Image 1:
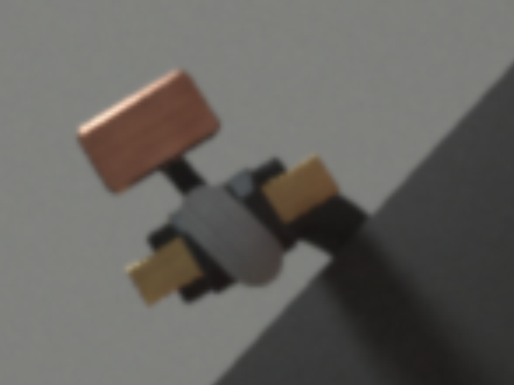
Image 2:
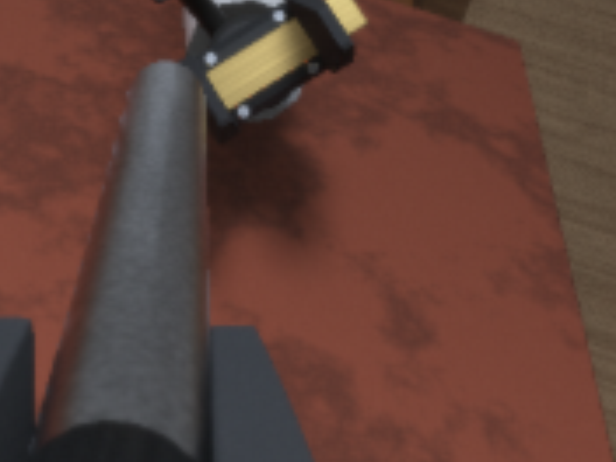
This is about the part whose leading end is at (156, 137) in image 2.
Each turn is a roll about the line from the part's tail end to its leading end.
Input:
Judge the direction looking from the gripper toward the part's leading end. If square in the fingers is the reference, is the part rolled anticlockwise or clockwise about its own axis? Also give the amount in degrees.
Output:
14° clockwise
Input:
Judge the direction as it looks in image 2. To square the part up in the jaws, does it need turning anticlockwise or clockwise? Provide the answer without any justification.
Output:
anticlockwise
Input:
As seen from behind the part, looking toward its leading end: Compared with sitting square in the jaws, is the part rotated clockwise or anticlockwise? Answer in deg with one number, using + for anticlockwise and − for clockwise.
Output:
-14
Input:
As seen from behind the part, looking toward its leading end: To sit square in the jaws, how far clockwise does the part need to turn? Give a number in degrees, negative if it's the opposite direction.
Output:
-14
